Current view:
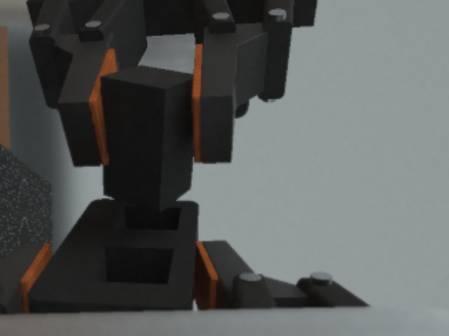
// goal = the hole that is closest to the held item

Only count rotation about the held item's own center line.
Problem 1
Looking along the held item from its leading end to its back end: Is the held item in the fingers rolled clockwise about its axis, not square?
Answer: No
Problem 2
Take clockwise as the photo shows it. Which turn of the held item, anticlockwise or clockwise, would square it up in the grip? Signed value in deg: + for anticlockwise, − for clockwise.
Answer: 25
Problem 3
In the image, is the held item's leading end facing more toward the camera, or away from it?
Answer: Away
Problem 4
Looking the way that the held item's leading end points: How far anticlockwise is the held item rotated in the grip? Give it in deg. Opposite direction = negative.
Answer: -25
